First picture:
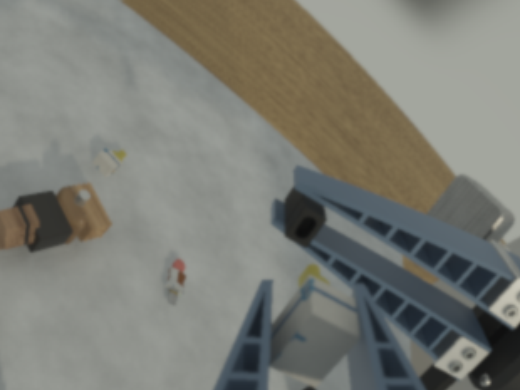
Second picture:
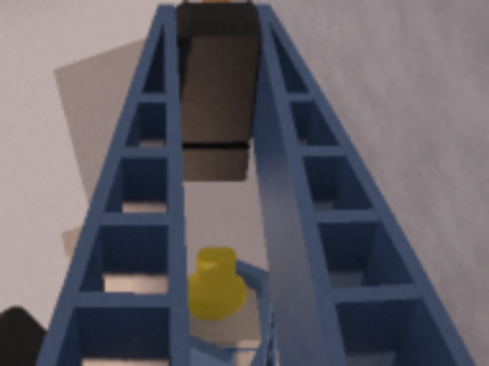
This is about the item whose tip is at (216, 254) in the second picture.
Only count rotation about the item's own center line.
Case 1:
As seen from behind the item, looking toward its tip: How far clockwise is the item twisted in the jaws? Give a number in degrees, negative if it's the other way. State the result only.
29
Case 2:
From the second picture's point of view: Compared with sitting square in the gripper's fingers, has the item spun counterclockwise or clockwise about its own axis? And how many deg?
Counterclockwise, 29°
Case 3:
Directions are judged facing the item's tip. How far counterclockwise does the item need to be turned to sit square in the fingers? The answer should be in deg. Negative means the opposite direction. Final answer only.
-29
